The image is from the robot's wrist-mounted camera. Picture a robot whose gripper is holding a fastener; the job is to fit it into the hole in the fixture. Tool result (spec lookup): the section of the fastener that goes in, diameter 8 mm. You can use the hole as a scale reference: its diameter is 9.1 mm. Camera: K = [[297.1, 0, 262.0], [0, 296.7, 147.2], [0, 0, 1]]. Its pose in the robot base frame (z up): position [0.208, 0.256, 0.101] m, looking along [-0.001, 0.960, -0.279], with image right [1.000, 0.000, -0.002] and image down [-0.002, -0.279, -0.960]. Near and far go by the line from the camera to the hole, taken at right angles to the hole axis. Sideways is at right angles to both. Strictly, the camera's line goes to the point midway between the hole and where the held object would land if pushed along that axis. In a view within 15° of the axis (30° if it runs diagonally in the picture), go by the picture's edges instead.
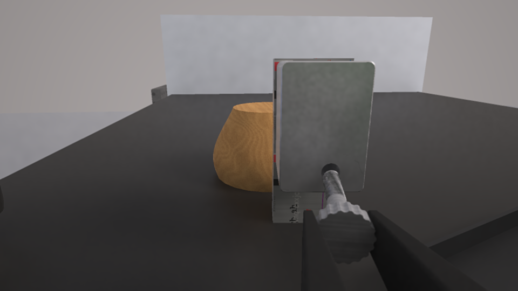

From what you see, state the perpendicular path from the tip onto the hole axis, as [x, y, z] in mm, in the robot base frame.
[0.1, 0.0, 2.0]
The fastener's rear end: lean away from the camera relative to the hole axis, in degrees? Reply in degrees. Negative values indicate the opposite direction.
-4.3
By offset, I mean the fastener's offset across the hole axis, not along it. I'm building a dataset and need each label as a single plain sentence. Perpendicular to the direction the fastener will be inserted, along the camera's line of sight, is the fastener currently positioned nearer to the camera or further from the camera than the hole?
It is positioned further from the camera.
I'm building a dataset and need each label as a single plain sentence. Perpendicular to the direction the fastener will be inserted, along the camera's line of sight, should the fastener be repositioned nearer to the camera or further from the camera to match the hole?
It should be repositioned nearer to the camera.
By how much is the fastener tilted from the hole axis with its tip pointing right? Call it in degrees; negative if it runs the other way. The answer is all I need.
6.8
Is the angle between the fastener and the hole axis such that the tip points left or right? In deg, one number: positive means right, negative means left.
6.8
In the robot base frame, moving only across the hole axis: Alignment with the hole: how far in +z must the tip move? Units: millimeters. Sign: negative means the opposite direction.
2
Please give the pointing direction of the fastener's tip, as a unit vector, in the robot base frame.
[0.14, 0.99, 0.00]
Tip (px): [331, 177]
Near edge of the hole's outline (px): [326, 164]
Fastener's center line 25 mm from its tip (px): [336, 201]
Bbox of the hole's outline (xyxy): [321, 163, 340, 180]
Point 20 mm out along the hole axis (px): [341, 189]
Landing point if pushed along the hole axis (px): [330, 176]
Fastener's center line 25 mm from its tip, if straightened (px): [345, 201]
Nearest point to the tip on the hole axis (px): [331, 173]
